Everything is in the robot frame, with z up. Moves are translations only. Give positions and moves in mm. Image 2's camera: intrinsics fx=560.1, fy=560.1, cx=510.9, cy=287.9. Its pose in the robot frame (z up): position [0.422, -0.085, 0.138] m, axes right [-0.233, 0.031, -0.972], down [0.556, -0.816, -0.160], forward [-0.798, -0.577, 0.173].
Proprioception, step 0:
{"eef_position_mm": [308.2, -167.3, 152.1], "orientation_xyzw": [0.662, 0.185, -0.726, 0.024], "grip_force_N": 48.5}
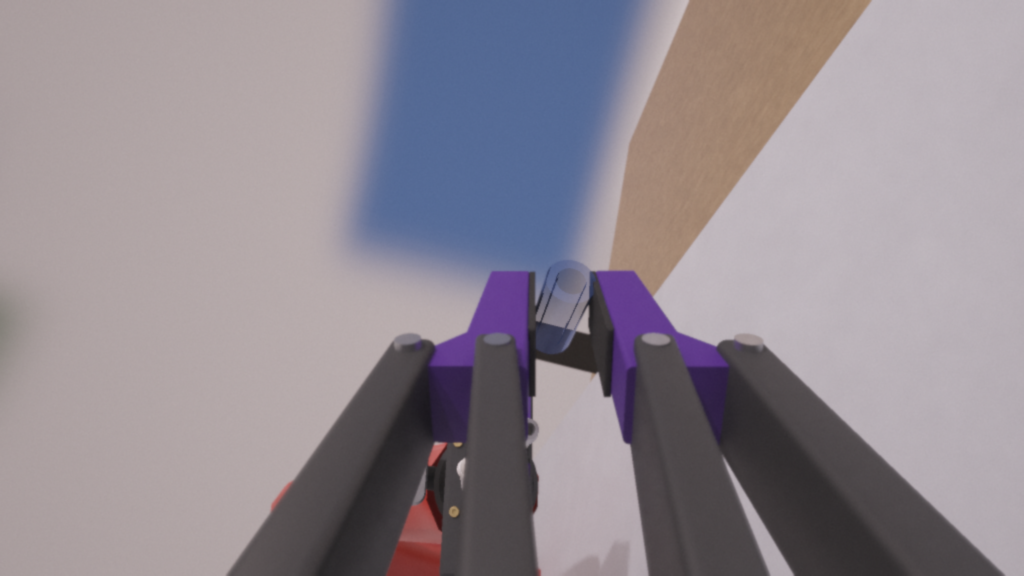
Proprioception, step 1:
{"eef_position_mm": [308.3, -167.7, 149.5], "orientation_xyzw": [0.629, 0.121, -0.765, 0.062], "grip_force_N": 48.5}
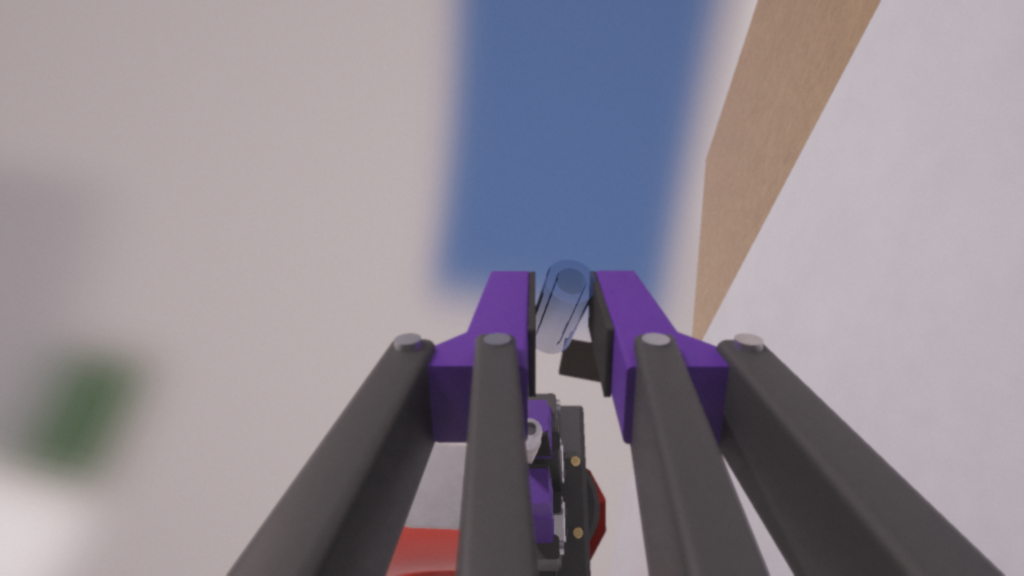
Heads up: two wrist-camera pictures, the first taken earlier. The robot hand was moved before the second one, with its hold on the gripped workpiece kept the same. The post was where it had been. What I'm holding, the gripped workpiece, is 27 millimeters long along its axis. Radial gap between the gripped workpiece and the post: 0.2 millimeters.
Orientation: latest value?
[0.629, 0.121, -0.765, 0.062]
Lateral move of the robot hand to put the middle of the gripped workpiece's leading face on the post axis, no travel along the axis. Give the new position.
[331.1, -179.8, 149.3]
